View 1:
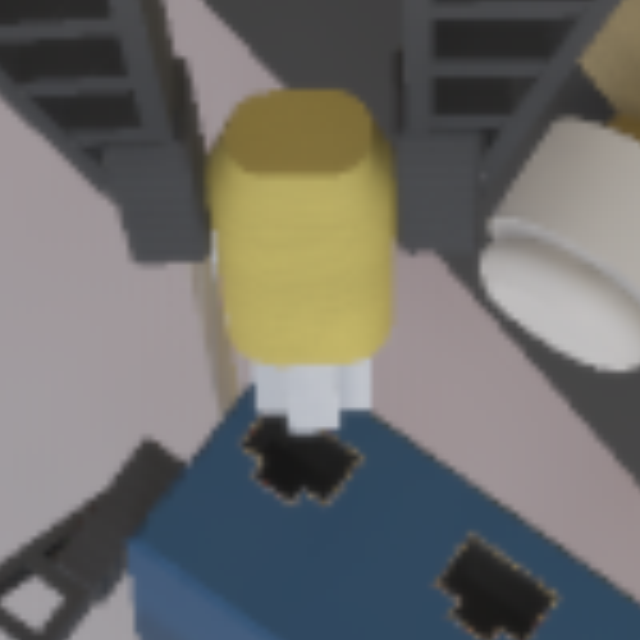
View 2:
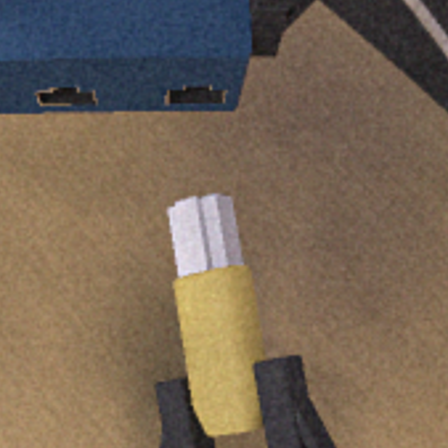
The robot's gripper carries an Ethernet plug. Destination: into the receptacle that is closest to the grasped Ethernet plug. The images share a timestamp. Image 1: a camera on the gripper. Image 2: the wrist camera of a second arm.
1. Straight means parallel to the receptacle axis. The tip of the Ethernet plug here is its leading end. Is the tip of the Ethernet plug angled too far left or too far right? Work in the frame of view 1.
Too far right

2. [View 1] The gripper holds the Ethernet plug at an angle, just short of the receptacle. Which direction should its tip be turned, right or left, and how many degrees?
Left, 7 degrees

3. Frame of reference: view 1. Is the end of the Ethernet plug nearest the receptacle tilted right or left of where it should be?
right

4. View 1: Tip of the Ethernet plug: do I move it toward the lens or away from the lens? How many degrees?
Away from the lens, 5°

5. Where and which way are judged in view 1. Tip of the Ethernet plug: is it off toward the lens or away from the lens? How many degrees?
Toward the lens, 5°

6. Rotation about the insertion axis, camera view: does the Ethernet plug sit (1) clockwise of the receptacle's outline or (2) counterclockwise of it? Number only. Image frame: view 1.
2
